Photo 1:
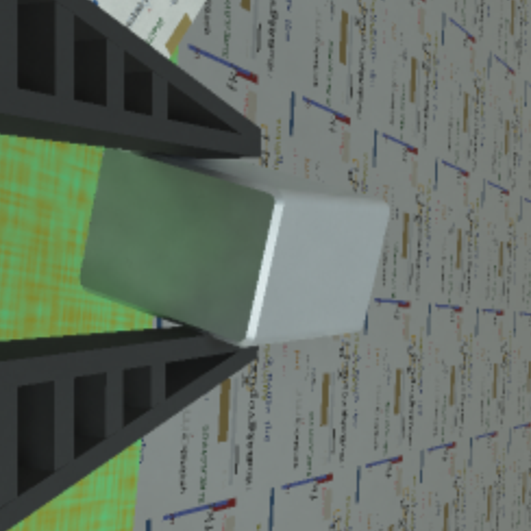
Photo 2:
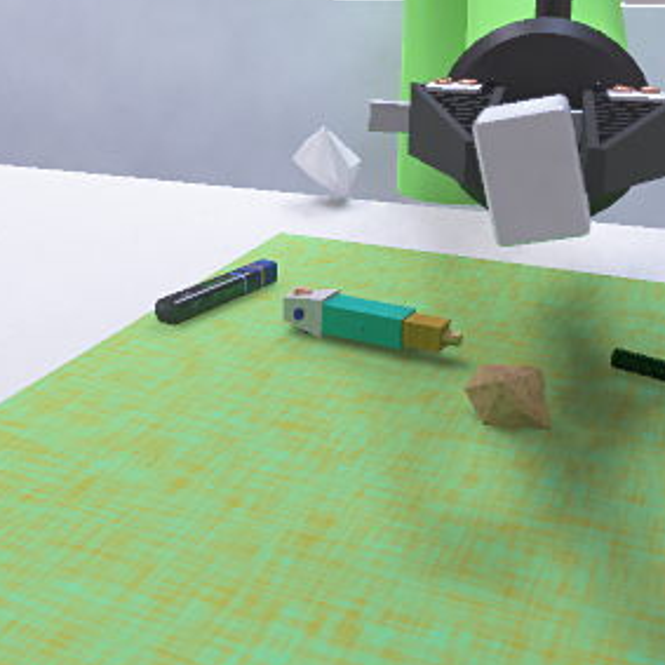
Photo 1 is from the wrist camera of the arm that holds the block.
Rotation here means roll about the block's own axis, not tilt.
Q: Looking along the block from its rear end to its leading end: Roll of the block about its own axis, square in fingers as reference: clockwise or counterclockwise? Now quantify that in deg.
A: clockwise, 14°

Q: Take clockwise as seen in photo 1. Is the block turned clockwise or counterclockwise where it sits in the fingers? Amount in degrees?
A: clockwise, 14°

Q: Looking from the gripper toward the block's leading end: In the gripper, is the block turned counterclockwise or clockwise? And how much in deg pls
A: clockwise, 14°

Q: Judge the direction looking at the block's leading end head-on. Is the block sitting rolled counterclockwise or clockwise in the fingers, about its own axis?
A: counterclockwise
